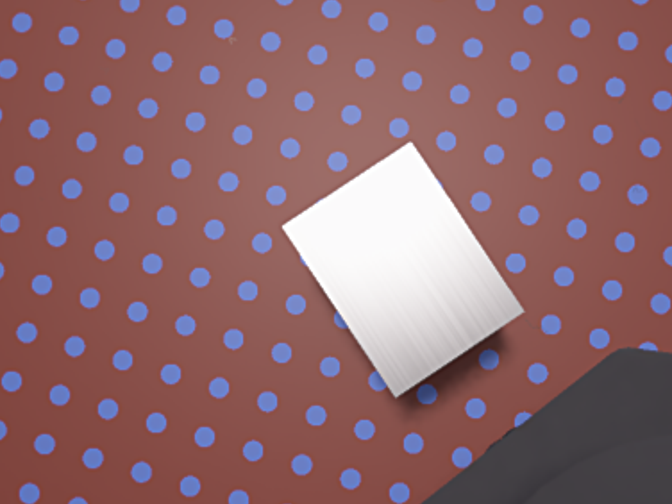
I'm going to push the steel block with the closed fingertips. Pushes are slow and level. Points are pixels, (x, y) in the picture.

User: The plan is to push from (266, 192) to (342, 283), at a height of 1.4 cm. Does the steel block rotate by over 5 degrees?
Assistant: Yes.
